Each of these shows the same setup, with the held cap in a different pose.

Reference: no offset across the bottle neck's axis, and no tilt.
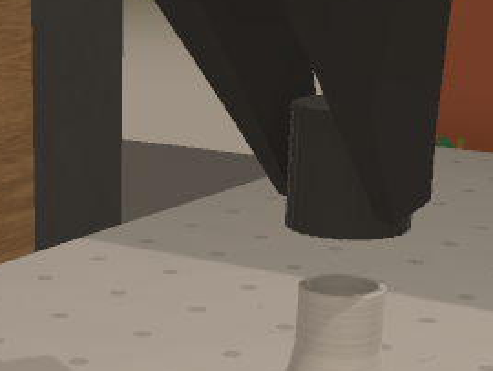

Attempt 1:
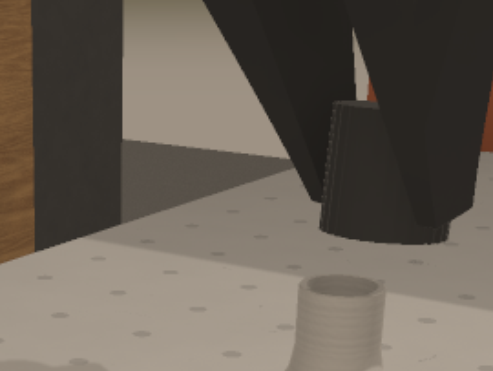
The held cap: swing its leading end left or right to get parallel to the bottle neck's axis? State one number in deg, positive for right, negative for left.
2
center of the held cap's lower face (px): (382, 233)
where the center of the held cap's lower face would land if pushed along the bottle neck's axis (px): (377, 294)
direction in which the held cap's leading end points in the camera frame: [-0.05, 0.95, 0.31]

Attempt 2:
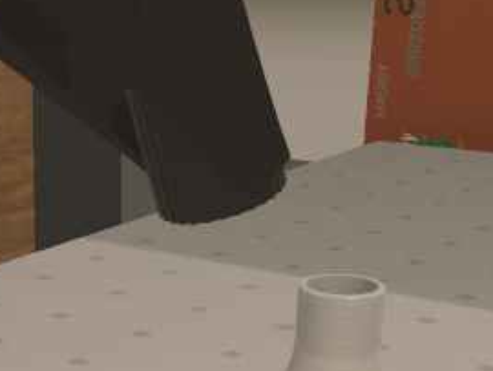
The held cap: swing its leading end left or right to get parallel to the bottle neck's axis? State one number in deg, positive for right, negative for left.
-15
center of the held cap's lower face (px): (221, 196)
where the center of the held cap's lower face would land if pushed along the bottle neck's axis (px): (217, 305)
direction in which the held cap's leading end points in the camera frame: [0.30, 0.84, 0.45]

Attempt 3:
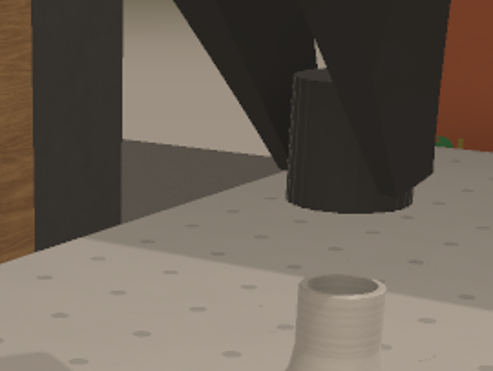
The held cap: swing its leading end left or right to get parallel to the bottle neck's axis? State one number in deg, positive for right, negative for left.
0
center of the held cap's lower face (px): (348, 200)
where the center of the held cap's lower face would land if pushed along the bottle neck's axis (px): (341, 284)
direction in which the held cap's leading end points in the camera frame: [0.01, 0.93, 0.38]

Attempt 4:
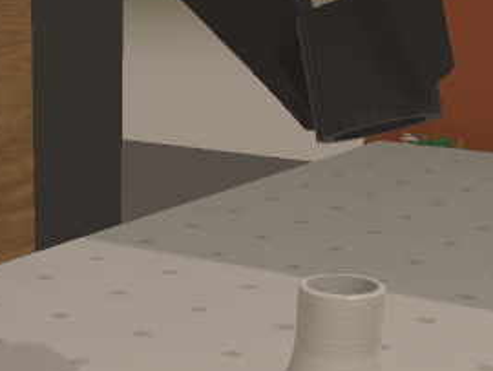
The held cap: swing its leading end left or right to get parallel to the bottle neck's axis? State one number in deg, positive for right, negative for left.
-14
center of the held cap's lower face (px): (379, 128)
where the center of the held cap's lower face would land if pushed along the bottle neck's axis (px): (366, 279)
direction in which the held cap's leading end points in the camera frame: [0.19, 0.98, 0.07]

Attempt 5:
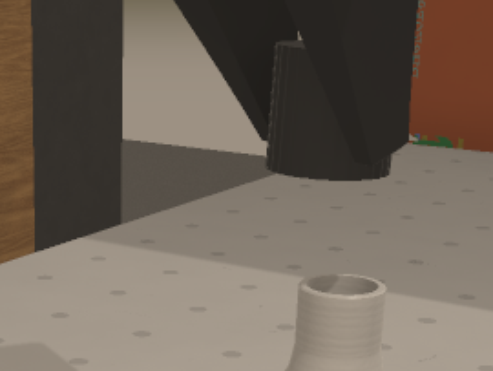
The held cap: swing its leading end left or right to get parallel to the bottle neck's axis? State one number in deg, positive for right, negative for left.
2
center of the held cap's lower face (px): (327, 169)
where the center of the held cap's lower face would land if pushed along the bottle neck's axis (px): (319, 277)
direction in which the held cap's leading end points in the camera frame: [-0.02, 0.93, 0.36]
